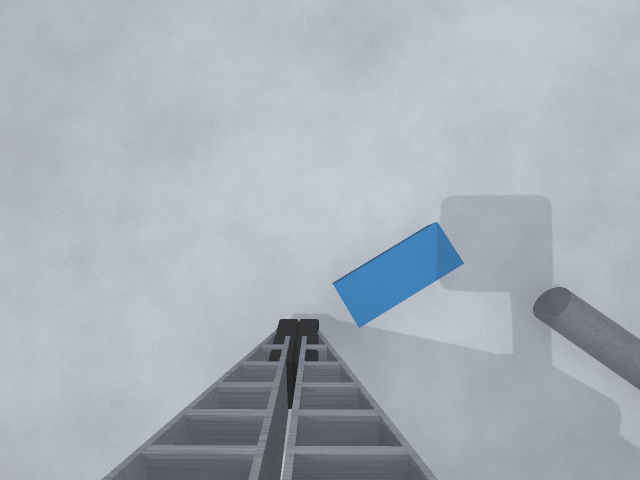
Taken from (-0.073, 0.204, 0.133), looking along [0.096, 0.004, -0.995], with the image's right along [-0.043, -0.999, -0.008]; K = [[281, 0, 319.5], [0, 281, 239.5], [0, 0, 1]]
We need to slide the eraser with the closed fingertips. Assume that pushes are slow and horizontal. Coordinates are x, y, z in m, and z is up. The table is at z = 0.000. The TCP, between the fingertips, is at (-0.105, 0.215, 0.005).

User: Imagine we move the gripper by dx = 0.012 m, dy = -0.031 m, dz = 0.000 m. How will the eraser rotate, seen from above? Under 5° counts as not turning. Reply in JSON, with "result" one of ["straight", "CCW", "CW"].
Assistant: {"result": "CCW"}

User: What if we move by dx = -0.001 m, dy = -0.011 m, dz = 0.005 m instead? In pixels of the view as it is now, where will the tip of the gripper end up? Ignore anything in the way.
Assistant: (324, 345)
